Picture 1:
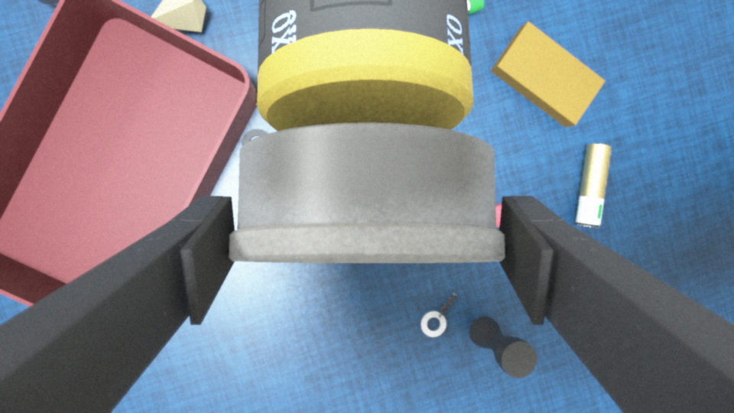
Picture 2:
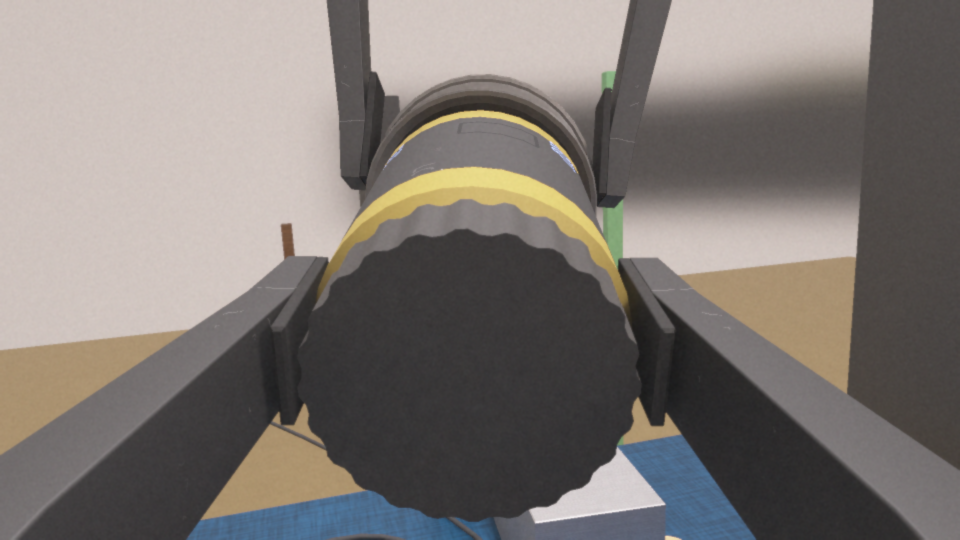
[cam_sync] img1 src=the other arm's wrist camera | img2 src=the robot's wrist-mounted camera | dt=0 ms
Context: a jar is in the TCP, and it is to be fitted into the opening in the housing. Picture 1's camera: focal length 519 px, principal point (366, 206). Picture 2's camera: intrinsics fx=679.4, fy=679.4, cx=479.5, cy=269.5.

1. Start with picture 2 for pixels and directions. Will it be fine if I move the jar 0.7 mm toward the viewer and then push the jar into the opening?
Not yet. That move goes the wrong way. Swing the jar's tail end 3 degrees toward the viewer, pivoting on its leading end. Shift the jar 0.7 mm away from the viewer. Then slide it straight in.

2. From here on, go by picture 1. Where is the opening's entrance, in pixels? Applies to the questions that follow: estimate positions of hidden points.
(366, 157)

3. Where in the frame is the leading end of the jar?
(365, 120)

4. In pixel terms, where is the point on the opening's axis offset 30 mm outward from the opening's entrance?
(366, 34)

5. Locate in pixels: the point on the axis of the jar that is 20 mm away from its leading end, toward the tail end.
(364, 40)

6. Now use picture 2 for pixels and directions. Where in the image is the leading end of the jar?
(480, 215)

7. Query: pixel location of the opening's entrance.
(480, 208)

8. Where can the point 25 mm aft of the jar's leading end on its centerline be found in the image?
(477, 255)

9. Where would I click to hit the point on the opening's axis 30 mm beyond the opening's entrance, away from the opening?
(474, 246)

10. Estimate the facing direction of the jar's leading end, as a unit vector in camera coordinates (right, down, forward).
[0.02, -0.40, 0.92]

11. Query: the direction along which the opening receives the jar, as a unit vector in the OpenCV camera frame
[0.04, -0.35, 0.94]

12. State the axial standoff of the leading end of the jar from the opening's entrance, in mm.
8.6

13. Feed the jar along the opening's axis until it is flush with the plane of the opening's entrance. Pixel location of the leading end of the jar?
(481, 205)

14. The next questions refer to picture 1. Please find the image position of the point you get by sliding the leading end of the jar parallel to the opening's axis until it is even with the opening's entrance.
(365, 156)
